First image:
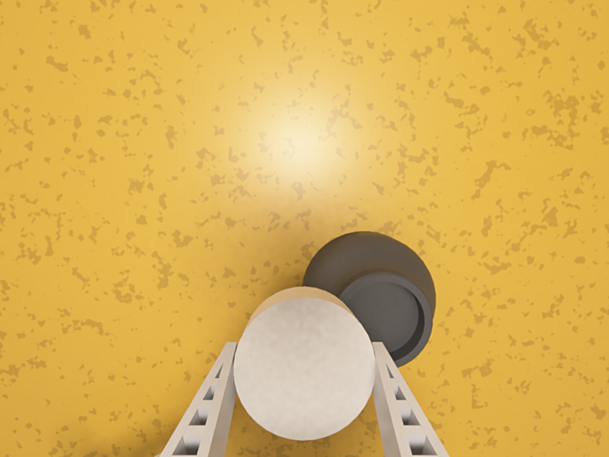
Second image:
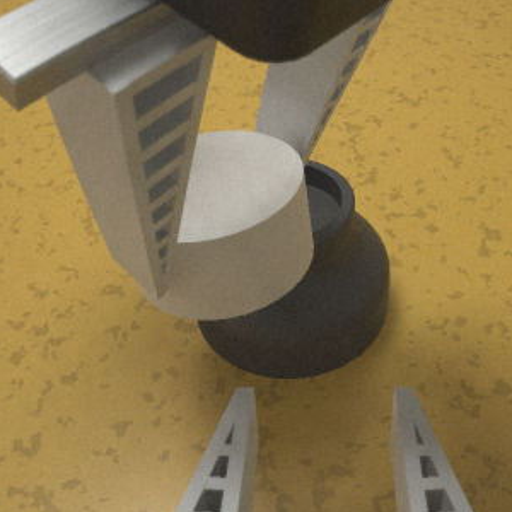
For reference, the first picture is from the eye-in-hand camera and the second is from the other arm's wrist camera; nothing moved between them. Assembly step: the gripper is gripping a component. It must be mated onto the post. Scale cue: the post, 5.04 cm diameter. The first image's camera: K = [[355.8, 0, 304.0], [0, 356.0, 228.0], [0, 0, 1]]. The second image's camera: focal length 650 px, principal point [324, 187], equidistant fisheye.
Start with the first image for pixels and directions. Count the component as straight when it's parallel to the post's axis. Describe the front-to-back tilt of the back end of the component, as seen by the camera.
Leaning toward the camera

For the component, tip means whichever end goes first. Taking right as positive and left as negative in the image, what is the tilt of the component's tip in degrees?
-3.3°

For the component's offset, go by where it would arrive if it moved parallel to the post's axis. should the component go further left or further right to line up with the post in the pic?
further right

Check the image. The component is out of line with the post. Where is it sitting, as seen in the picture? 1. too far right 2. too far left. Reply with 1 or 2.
2

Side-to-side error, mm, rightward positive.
-40.1 mm
